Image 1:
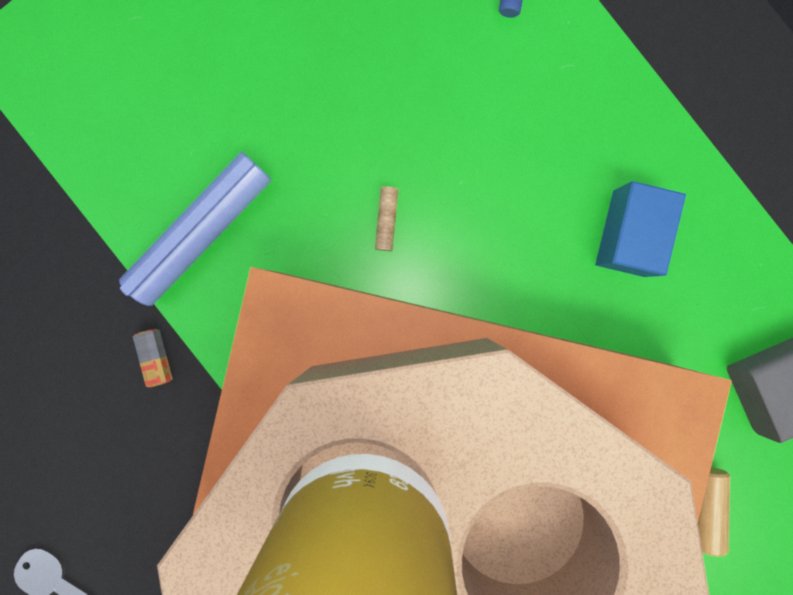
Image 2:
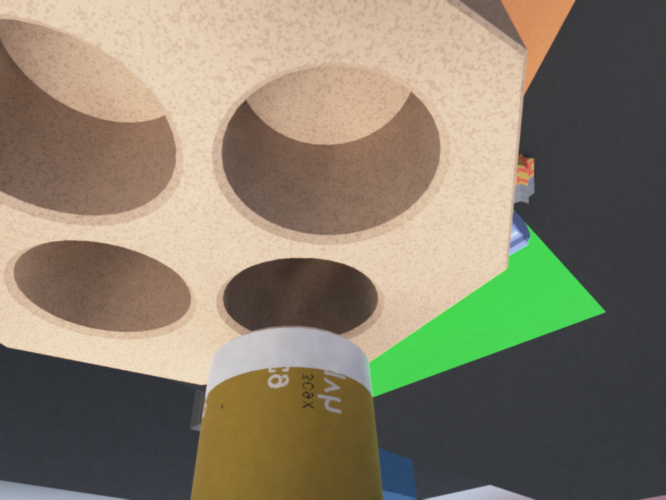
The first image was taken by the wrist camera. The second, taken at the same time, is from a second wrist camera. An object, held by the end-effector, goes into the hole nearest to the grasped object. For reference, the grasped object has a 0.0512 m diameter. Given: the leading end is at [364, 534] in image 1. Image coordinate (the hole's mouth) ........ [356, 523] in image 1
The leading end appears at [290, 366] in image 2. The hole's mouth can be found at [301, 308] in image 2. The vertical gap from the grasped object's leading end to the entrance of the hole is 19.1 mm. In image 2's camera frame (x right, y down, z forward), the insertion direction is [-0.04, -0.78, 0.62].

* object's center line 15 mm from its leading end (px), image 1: [359, 560]
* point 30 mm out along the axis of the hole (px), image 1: [347, 565]
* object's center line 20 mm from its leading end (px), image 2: [289, 426]
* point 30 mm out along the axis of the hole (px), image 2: [300, 392]
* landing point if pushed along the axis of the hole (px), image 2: [291, 315]
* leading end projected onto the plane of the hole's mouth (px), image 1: [368, 511]
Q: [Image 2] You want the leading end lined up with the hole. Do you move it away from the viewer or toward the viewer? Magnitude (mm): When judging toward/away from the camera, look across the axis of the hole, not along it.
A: 4.7 mm toward
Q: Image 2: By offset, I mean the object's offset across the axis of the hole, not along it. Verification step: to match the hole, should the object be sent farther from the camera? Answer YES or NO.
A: NO
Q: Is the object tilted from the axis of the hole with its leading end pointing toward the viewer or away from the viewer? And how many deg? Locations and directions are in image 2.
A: 4° away
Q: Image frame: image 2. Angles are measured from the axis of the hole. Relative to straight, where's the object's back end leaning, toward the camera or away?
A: It's leaning toward the camera.
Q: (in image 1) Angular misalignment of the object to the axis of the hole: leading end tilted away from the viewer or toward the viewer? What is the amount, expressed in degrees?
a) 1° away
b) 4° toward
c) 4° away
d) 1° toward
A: b
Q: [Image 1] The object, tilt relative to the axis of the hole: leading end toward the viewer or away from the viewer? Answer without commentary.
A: toward
